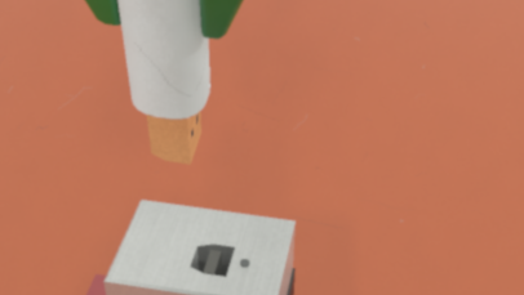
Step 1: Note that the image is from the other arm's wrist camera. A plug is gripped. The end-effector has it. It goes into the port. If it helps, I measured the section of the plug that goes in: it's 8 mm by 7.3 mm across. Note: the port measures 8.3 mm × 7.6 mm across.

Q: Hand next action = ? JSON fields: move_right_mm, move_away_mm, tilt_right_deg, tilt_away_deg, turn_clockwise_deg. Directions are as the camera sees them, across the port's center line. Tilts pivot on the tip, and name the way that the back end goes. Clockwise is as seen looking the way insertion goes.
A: {"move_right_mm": 5.4, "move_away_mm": -1.9, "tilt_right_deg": 0, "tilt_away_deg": 8, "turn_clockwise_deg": 0}
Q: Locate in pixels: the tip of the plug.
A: (175, 146)
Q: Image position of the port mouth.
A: (212, 259)
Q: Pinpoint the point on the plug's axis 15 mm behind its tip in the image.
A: (170, 81)
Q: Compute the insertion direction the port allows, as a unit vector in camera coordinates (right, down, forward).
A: [0.00, 0.74, 0.67]
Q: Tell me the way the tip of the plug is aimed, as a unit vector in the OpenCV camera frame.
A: [-0.01, 0.64, 0.77]
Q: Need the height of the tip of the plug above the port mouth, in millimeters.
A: 27.3
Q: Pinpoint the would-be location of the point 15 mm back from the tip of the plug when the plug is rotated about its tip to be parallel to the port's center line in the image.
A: (170, 73)
